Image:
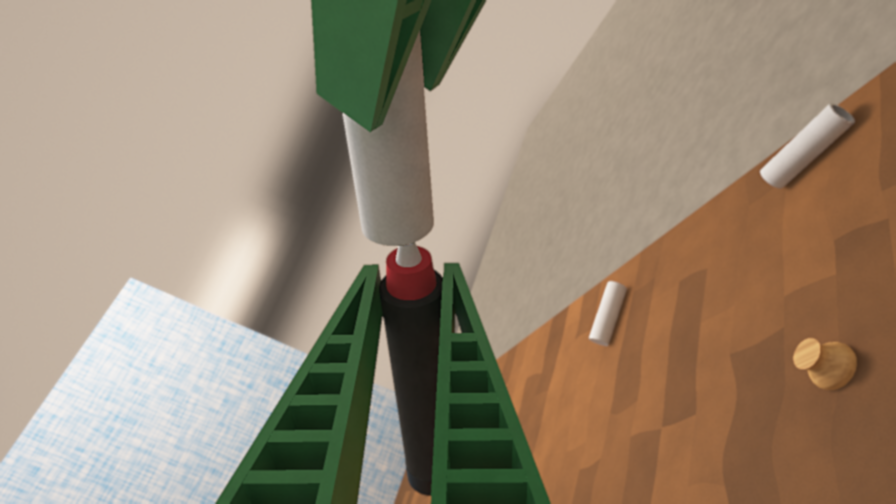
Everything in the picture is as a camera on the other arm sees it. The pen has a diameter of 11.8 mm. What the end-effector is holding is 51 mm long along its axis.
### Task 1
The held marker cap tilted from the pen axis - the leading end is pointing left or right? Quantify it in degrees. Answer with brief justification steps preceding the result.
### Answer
Leading end at (398, 225)
20 mm back along its center line: (388, 143)
If it were straight, that would be at (388, 143)
The difference has a component of 0.0 px right
At about 5.0 px/mm, that's 0.0 / 5.0 = 0.0 mm
Its rear end leans asin(0.0 / 20) = 0° that way
Answer: 0°
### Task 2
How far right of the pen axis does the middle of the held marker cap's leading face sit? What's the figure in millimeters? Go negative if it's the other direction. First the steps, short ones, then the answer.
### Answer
Leading end at (398, 225), pen at (406, 241)
Gap along the axis ≈ 4.7 mm
Pushed straight on, it lands at (400, 242)
Its miss has a component of 6.6 px left
Scale that way ≈ 4.45 px/mm
Offset = 6.6 / 4.45 = 1.5 mm
Answer: -1.5
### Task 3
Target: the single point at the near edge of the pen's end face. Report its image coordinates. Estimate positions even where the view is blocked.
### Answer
(407, 246)
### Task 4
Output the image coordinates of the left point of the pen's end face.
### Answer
(399, 242)
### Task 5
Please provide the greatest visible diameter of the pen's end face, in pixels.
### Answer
16
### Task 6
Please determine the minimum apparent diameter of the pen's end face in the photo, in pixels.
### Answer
9
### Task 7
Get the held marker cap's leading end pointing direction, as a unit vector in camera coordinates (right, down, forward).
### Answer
[0.05, 0.79, 0.61]
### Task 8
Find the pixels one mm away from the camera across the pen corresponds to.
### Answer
2.6
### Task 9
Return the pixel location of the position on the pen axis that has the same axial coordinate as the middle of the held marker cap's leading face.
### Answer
(404, 224)
